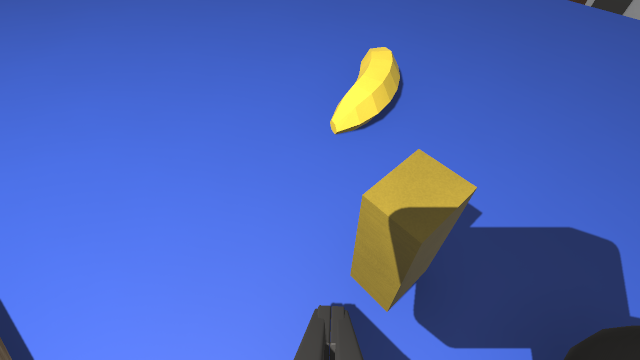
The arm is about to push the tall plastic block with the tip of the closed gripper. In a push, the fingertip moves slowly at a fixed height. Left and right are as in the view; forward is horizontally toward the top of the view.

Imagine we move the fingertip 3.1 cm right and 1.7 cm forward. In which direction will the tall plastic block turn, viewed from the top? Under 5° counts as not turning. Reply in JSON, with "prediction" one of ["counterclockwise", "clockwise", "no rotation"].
{"prediction": "counterclockwise"}
